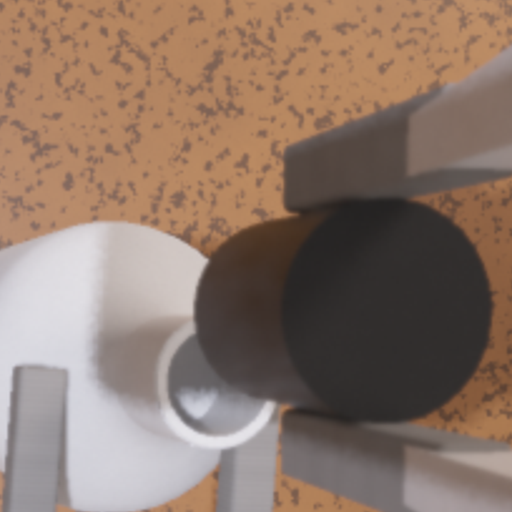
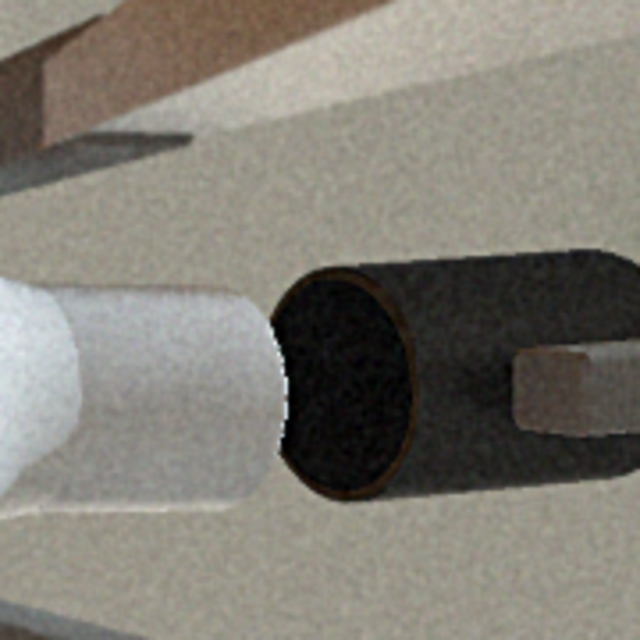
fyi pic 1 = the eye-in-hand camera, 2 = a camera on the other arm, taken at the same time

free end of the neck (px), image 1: [218, 381]
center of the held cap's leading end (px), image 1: [279, 311]
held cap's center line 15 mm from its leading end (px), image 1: [328, 311]
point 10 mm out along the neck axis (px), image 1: [247, 385]
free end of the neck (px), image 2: [214, 397]
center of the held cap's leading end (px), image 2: [333, 385]
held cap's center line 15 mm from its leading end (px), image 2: [463, 374]
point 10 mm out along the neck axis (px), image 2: [311, 397]
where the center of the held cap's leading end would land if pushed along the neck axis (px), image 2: [148, 385]
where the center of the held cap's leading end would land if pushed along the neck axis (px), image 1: [216, 312]
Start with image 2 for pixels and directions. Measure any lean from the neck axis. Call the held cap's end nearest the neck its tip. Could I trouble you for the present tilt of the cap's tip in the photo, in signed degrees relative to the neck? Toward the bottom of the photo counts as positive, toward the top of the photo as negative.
+4°
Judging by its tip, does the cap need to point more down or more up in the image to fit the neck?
up
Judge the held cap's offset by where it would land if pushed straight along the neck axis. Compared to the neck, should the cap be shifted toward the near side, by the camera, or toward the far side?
Toward the near side, 10.6 mm.
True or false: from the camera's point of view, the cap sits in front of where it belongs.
False
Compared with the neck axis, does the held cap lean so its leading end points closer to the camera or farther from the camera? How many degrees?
1° farther
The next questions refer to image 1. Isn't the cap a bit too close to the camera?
Yes
